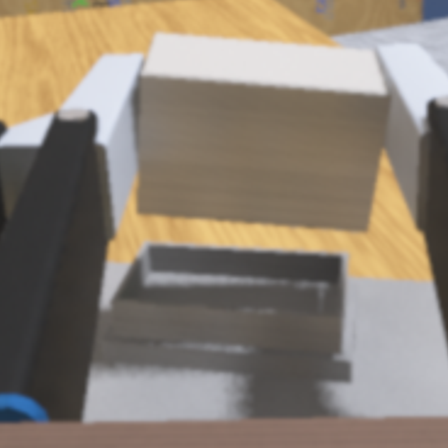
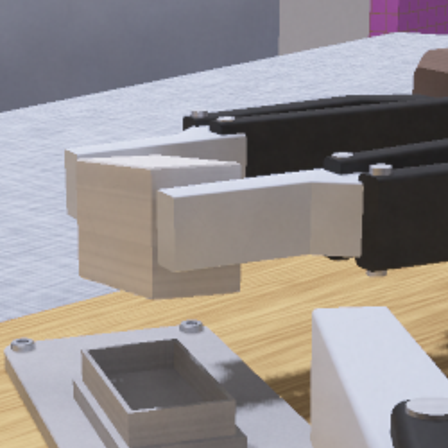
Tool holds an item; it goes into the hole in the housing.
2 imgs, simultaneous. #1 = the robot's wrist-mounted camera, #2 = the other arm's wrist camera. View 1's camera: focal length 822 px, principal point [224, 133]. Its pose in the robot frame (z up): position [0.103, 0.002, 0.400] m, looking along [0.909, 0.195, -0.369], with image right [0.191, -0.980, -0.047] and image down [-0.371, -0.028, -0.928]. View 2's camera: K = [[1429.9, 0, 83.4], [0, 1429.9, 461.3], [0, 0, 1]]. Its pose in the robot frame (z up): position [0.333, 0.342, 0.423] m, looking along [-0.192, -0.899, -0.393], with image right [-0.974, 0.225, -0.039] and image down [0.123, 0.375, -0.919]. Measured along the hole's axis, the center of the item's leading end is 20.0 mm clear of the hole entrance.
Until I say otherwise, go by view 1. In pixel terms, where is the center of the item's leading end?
[251, 196]
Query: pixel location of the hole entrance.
[234, 276]
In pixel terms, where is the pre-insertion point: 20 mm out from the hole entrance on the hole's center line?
[229, 190]
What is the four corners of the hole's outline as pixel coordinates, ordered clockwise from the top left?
[148, 244], [342, 255], [335, 314], [117, 298]
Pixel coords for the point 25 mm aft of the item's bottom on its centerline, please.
[264, 78]
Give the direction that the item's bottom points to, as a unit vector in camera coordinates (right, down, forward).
[-0.08, 0.90, 0.43]
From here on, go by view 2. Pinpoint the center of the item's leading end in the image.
[155, 285]
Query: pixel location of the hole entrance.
[154, 373]
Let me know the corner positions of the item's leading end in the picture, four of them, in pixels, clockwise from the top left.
[81, 277], [158, 271], [237, 293], [153, 300]
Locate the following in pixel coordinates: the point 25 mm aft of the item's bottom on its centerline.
[154, 176]
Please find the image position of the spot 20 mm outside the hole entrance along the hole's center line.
[152, 291]
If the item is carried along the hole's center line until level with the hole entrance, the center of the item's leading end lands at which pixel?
[157, 365]
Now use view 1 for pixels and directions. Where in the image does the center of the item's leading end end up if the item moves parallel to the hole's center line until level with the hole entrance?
[255, 283]
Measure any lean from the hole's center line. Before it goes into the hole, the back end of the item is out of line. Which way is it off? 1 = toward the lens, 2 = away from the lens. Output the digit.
1
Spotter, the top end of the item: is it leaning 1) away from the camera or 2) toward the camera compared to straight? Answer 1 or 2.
2
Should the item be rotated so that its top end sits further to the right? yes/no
no
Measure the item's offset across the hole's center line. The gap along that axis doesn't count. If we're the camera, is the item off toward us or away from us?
toward us
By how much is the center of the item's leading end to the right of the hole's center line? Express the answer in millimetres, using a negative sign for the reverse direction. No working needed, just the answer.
4
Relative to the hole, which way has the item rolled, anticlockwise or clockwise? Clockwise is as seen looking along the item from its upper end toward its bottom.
anticlockwise
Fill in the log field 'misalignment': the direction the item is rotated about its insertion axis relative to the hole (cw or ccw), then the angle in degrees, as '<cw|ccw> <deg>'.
ccw 9
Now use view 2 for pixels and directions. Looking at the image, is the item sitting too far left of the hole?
No
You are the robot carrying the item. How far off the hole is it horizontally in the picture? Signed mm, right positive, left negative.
+1 mm
